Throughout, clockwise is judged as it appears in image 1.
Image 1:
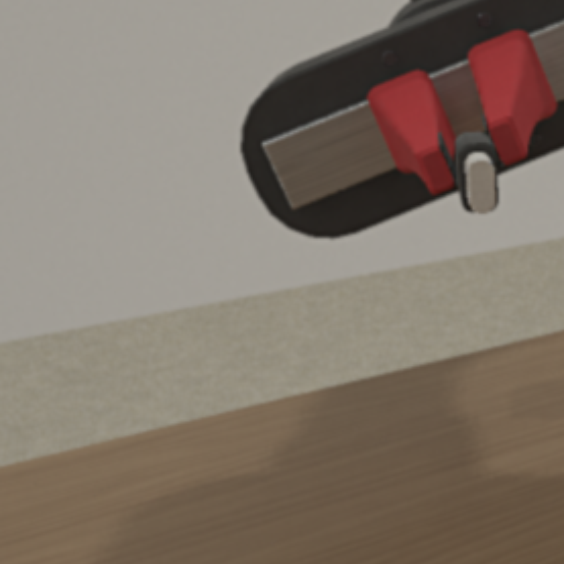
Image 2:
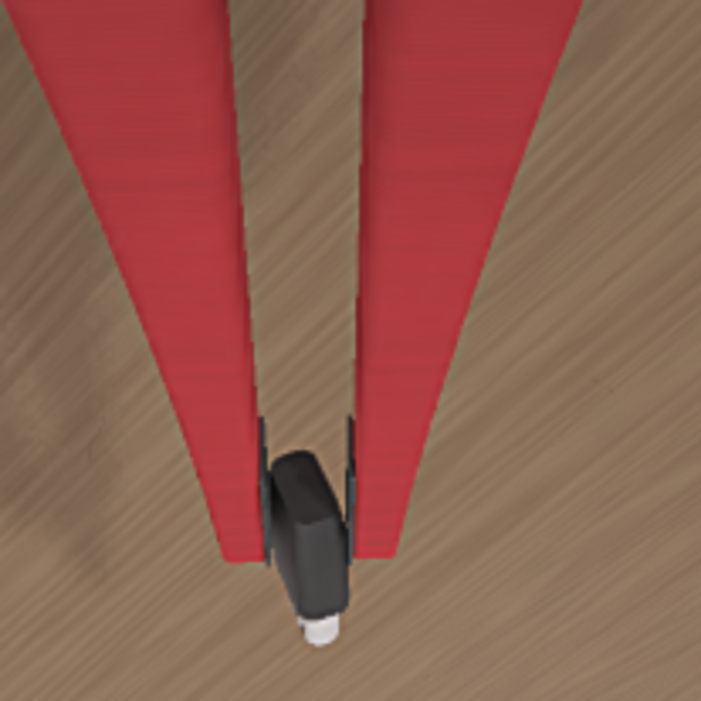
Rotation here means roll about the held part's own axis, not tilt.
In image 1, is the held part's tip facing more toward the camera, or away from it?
Toward

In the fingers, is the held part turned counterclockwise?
No
